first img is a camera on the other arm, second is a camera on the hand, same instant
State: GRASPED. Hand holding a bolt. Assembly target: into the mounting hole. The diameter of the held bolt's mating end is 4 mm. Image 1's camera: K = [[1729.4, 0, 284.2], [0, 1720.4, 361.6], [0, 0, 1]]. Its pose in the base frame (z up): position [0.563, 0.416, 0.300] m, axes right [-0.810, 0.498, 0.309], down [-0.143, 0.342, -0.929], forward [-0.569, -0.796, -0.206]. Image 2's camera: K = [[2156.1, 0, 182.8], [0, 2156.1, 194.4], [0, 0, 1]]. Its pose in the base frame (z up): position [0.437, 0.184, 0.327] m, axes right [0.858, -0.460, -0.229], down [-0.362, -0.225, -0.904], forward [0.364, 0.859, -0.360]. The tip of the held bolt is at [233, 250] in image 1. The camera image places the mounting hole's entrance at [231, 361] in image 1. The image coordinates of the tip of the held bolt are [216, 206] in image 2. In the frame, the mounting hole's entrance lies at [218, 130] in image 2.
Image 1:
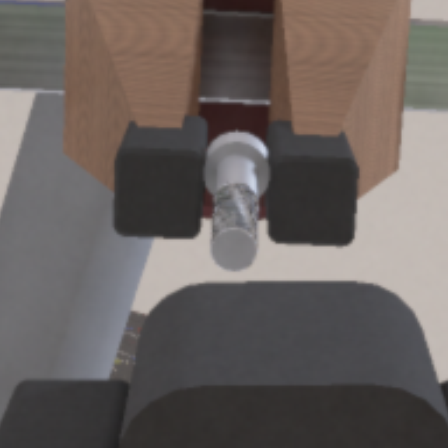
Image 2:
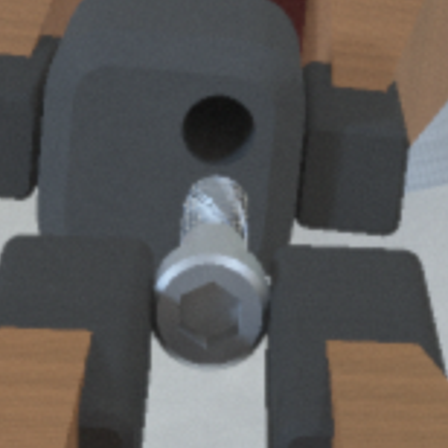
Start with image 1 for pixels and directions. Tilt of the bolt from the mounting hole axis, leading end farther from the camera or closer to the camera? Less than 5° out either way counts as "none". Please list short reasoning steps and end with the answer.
Leading end at [233, 250]
20 mm back along its center line: [236, 179]
If it were straight, that would be at [235, 191]
The difference has a component of 12.5 px closer to the camera
At about 10.5 px/mm, that's 12.5 / 10.5 = 1.2 mm
Its back end leans asin(1.2 / 20) = 3° that way, so its leading end points farther from the camera
=> none

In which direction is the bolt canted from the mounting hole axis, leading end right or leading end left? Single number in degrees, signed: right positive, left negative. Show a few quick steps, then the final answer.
Leading end at [233, 250]
20 mm back along its center line: [236, 179]
If it were straight, that would be at [235, 191]
The difference has a component of 0.9 px right
At about 10.81 px/mm, that's 0.9 / 10.81 = 0.1 mm
Its back end leans asin(0.1 / 20) = 0° that way
=> 0

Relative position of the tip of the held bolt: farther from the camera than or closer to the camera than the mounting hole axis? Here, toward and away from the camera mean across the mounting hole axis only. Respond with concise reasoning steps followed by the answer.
Image 1: leading end at [233, 250], mounting hole at [231, 361]
Image 2: leading end at [216, 206], mounting hole at [218, 130]
Let g be the gap along the axis, d the offset away from image 1's camera, and s the offset to the right in image 1
s ≈ -0.1 mm
In image 1 it looks 9.1 mm out along the axis: 0.33 g - 0.94 d = 9.1
In image 2 it looks 4.7 mm out along the axis: 0.24 g + 0.97 d - 0.01 s = 4.7
Solving: g = 24.3 mm, d = -1.2 mm
=> Closer
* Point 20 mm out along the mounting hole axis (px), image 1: [233, 278]
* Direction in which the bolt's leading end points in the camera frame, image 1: [0.01, 0.39, -0.92]
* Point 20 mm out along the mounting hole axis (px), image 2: [214, 205]
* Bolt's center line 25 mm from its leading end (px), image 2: [209, 311]
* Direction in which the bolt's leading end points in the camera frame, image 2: [0.03, -0.21, 0.98]
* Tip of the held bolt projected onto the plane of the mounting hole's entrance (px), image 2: [220, 115]
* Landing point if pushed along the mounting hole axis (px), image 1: [231, 346]

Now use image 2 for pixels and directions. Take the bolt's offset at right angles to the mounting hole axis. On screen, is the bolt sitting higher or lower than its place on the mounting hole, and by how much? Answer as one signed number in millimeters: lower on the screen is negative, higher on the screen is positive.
+1.1 mm

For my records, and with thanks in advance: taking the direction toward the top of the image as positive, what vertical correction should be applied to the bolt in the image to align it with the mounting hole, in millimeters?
-1.1 mm

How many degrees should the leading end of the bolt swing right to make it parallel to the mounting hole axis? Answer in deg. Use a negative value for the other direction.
0
